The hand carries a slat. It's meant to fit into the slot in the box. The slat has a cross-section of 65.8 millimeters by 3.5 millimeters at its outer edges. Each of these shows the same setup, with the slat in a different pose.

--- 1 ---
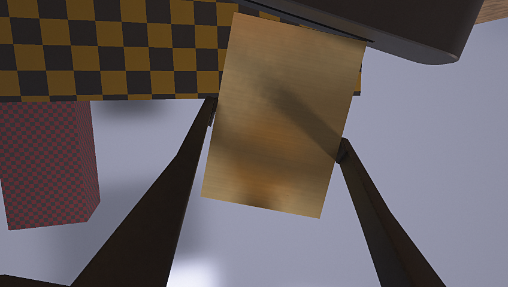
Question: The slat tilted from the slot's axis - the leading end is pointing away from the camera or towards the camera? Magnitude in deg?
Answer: 1 deg towards
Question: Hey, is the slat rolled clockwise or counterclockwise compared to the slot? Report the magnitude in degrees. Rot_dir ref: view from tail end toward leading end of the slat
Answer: 3 deg clockwise
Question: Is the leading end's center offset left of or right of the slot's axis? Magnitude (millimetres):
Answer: 2.3 mm left
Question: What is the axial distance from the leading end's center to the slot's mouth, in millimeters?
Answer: 3.5

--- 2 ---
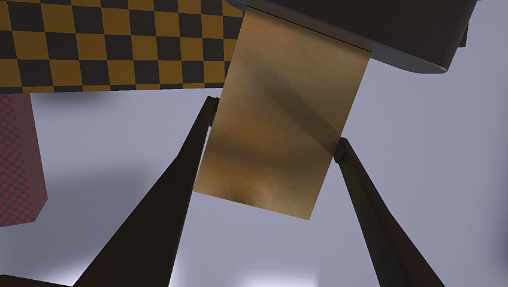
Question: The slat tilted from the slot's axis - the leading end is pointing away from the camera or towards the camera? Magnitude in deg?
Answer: 0 deg
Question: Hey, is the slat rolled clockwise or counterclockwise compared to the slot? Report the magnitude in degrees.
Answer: 0 deg
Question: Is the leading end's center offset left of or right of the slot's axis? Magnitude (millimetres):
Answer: 0.0 mm
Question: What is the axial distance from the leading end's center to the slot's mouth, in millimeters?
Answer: 0.1

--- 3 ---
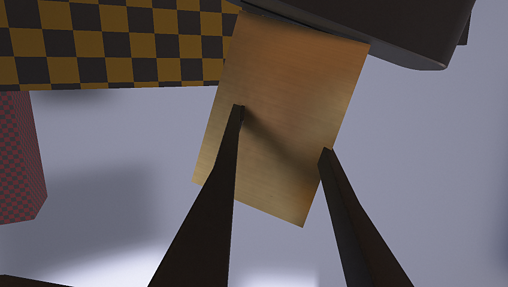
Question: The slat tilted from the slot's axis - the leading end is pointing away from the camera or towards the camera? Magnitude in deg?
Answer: 1 deg towards
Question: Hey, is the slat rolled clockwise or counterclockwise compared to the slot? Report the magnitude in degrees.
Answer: 23 deg counterclockwise
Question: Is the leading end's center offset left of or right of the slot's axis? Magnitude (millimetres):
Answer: 1.9 mm left
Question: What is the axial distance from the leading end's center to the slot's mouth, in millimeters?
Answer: 0.8

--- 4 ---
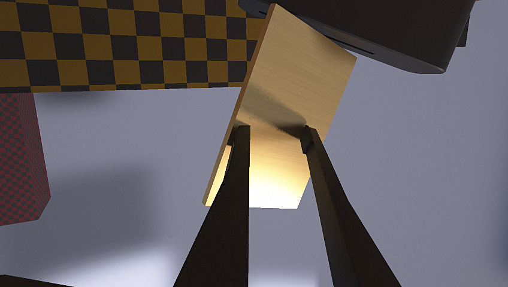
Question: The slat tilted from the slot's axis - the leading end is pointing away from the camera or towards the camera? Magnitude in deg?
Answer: 2 deg away
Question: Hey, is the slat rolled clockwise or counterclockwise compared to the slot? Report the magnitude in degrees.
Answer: 31 deg clockwise
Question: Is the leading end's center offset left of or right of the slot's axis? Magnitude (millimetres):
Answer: 0.8 mm right
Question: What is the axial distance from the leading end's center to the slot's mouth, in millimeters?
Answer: 2.1

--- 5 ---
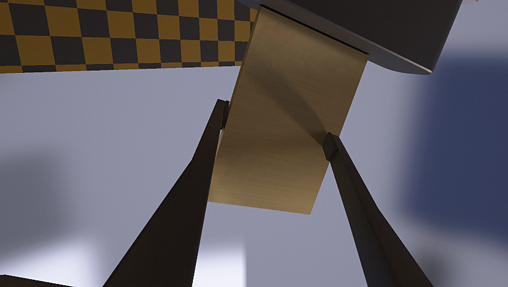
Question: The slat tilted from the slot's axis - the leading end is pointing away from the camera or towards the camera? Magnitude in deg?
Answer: 0 deg
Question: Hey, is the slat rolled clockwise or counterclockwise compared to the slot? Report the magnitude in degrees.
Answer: 0 deg
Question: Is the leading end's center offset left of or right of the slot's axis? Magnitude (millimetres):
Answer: 0.0 mm
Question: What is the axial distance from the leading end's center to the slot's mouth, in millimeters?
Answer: 0.8

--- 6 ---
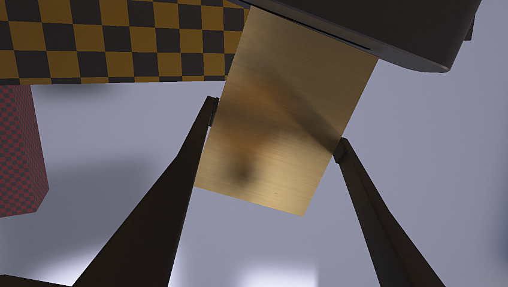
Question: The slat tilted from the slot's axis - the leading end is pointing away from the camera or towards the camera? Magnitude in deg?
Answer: 6 deg towards
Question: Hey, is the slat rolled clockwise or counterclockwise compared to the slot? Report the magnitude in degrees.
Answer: 0 deg
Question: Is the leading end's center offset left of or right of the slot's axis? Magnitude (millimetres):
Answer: 5.4 mm right
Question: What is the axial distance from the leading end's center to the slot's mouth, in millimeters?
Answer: 1.0

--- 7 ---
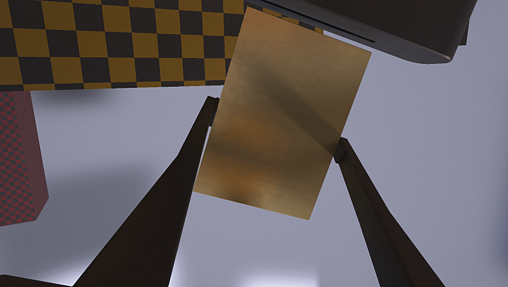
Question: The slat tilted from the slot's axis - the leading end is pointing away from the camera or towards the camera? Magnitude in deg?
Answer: 0 deg
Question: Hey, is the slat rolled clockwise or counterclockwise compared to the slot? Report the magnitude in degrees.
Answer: 0 deg
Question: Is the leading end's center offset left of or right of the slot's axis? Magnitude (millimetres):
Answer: 0.0 mm
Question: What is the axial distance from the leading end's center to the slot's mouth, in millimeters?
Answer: 5.2
